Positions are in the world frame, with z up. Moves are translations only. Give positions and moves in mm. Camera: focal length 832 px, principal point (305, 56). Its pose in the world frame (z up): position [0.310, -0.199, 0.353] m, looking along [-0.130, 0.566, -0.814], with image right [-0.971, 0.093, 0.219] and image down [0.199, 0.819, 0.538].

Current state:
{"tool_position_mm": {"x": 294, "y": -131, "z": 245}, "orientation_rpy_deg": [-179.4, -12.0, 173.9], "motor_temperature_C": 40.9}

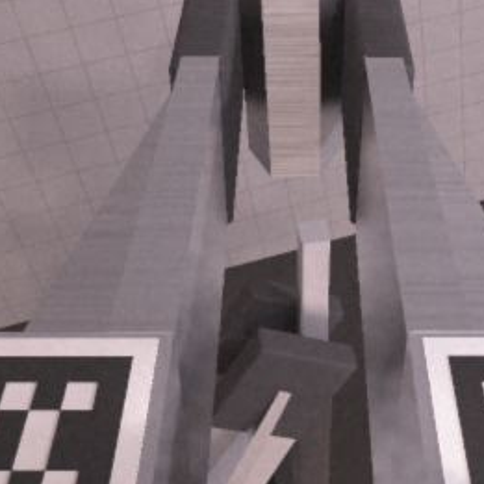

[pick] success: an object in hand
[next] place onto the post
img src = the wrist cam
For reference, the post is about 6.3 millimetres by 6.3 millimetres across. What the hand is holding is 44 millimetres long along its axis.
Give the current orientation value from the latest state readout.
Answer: [-179.4, -12.0, 173.9]
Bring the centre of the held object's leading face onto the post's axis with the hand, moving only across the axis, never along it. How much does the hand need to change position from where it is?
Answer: {"x": -9, "y": 0, "z": -23}
